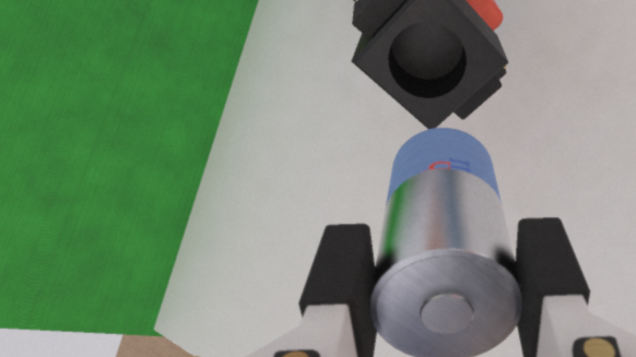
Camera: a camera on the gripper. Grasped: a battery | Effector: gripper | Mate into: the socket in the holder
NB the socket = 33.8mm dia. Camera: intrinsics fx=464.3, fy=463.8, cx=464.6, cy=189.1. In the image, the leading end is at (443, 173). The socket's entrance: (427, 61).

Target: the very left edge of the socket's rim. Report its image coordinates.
(388, 62)
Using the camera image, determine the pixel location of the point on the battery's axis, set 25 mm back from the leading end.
(444, 216)
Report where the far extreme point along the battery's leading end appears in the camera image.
(443, 215)
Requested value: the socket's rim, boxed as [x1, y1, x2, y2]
[388, 22, 466, 97]
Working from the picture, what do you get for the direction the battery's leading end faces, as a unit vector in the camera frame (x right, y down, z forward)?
[-0.05, -0.51, 0.86]
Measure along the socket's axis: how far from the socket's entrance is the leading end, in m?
0.0692 m
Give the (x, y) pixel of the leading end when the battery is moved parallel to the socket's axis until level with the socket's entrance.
(438, 89)
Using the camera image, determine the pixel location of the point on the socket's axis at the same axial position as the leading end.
(428, 140)
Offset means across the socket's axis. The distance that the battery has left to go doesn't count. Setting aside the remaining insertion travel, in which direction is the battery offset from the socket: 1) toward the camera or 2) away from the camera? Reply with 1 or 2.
2
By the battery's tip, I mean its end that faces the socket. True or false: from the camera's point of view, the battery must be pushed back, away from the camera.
False
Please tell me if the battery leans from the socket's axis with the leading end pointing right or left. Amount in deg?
1° right
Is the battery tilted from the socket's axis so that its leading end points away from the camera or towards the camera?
away
